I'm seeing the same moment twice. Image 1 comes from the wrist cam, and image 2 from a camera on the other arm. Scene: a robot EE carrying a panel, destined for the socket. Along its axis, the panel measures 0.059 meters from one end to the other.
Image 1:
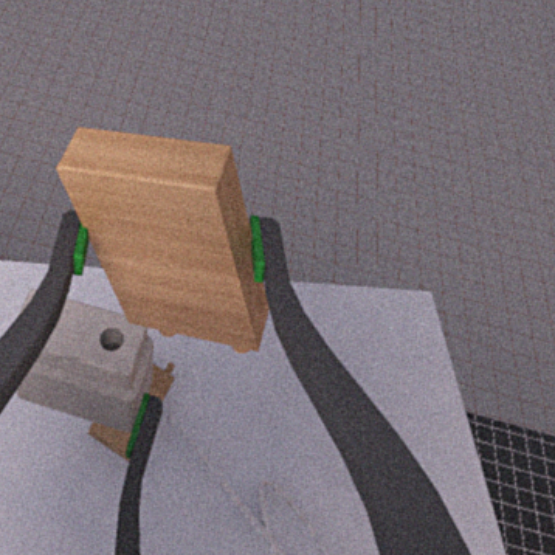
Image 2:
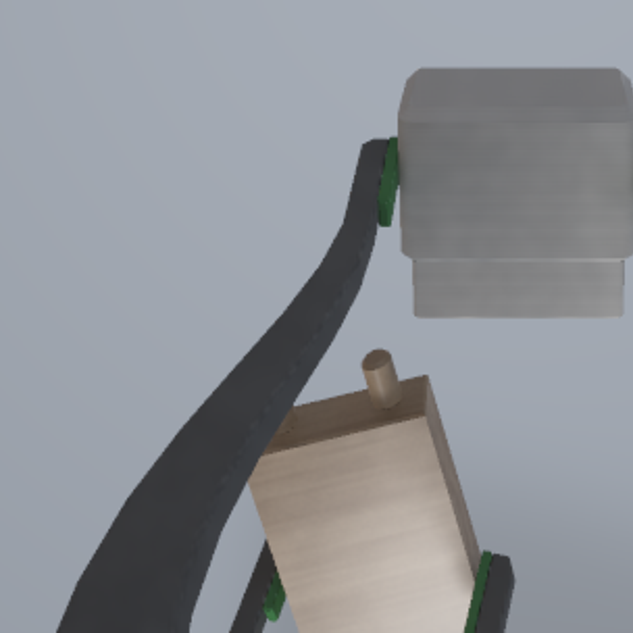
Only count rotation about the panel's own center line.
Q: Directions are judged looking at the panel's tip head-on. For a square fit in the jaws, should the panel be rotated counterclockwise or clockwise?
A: clockwise
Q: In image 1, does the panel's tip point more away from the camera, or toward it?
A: away
